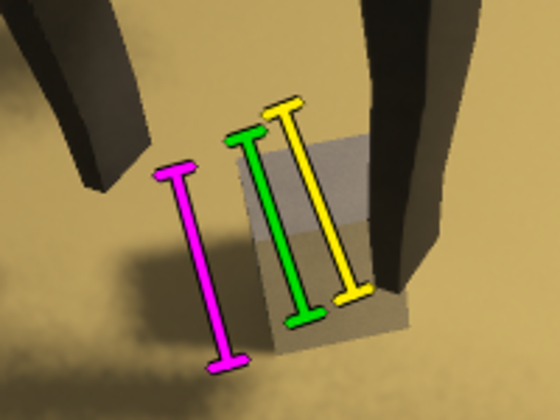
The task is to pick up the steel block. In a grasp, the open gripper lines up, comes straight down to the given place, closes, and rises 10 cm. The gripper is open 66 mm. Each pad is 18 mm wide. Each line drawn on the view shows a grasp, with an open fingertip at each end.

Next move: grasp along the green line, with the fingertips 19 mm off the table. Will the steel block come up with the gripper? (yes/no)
yes
